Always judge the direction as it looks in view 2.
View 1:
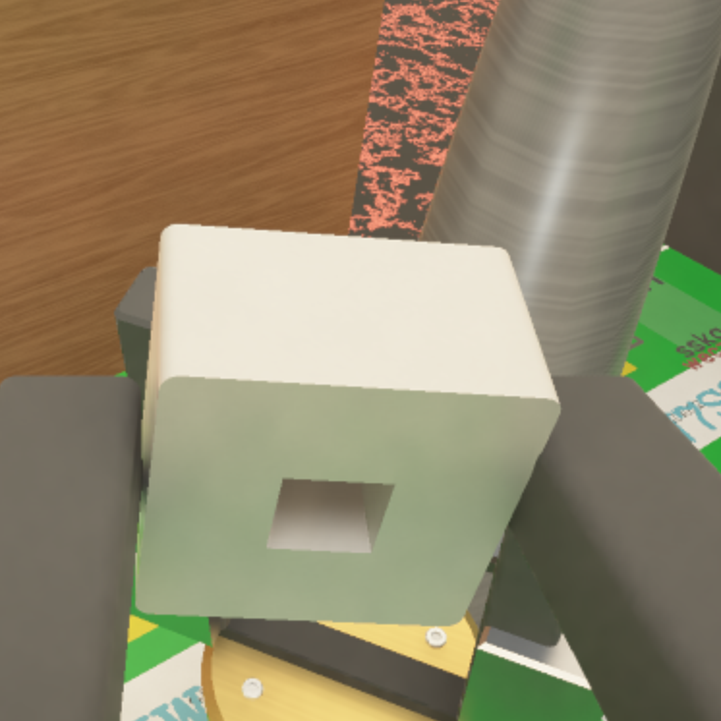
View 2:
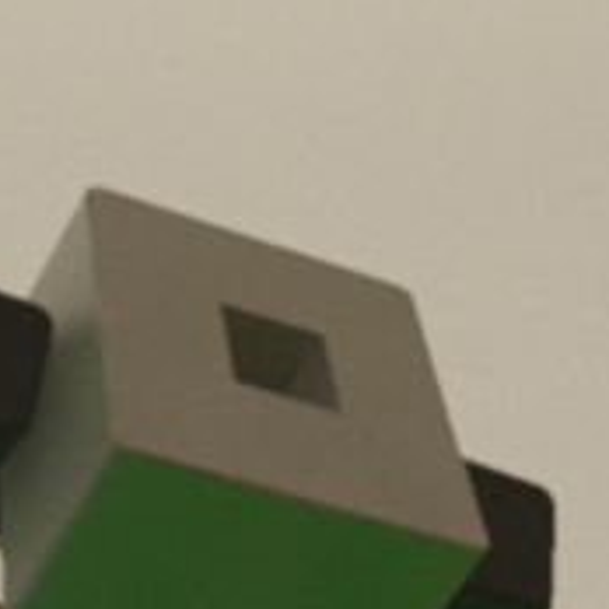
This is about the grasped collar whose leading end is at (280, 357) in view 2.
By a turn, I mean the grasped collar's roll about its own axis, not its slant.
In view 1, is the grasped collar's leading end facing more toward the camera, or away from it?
Away

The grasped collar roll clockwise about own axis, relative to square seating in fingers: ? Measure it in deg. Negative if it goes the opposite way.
-6

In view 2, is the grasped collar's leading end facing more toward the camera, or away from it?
Toward

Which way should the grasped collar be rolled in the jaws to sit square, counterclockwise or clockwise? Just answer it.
Clockwise
